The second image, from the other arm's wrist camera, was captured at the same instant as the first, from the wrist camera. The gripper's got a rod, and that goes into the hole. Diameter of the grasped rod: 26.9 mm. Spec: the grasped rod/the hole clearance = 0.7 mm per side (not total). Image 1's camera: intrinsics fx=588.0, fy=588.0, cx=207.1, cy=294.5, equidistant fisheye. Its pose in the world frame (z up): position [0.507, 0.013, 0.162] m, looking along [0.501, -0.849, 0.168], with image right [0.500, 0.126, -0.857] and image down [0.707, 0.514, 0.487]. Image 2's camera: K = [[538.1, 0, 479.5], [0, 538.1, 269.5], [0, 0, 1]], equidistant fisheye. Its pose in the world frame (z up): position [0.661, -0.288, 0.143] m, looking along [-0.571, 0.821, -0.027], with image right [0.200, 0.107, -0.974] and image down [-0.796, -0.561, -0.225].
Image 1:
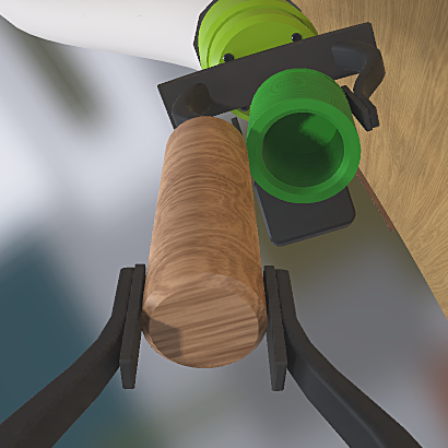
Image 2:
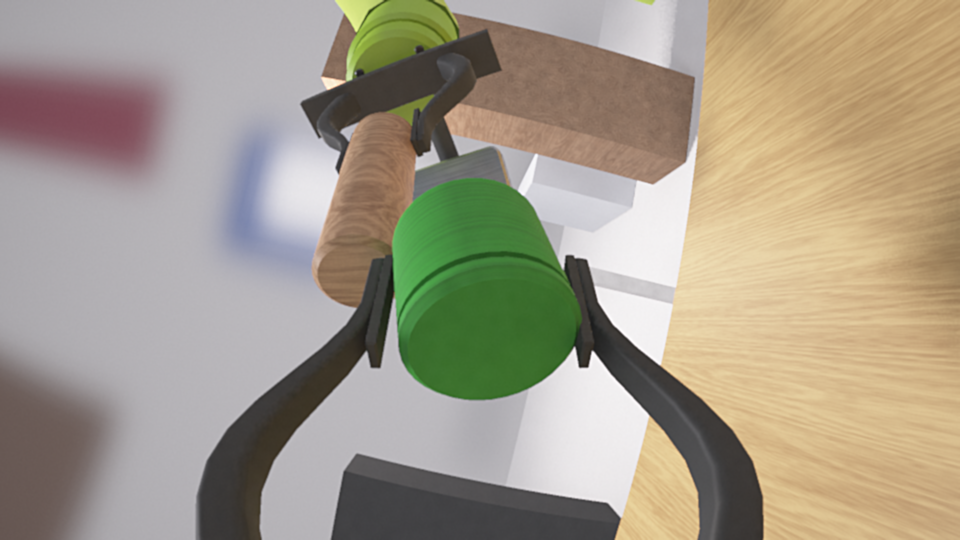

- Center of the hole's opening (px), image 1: (303, 153)
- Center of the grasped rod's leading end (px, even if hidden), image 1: (206, 151)
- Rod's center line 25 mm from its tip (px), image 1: (205, 187)
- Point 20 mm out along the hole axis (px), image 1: (305, 180)
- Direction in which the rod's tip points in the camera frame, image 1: [0.00, -0.63, 0.78]
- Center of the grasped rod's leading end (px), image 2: (357, 278)
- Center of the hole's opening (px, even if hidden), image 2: (468, 245)
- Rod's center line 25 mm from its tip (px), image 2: (367, 226)
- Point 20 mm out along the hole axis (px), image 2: (458, 206)
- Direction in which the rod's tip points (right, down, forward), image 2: [0.06, 0.63, -0.77]
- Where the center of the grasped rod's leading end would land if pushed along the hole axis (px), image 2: (357, 288)
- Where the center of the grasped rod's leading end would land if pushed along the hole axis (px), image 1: (207, 145)

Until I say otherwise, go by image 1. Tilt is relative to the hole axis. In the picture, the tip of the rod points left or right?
left

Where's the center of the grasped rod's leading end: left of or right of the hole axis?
Left
